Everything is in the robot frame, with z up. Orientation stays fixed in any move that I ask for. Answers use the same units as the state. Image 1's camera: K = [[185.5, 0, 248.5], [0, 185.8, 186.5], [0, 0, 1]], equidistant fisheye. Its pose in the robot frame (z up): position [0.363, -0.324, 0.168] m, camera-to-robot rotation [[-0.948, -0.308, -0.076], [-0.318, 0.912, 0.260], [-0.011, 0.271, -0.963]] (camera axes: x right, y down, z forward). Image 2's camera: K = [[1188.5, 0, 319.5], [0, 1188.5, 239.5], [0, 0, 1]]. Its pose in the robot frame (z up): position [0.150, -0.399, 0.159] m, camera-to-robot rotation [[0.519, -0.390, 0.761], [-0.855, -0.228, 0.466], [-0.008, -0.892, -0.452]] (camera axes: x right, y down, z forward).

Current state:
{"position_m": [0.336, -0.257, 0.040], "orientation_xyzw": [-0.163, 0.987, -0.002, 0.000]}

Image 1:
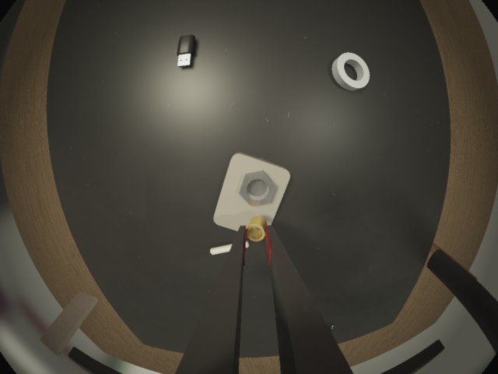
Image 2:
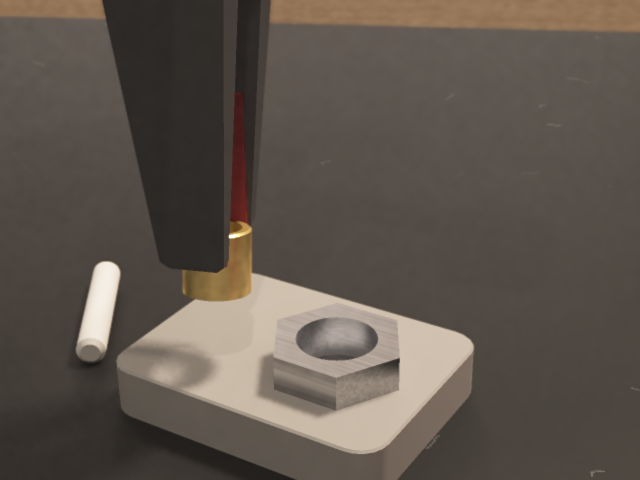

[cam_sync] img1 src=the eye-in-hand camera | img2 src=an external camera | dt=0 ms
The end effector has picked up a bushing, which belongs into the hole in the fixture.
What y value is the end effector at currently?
-0.257
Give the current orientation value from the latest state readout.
[-0.163, 0.987, -0.002, 0.000]
